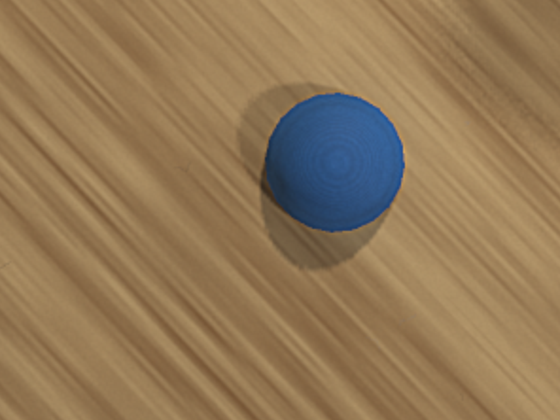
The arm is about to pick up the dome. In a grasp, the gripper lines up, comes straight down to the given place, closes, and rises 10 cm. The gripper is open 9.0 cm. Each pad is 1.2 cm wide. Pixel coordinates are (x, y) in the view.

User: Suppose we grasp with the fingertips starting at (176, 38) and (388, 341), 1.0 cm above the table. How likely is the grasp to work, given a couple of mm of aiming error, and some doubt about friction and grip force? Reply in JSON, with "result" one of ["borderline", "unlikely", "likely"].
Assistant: {"result": "unlikely"}
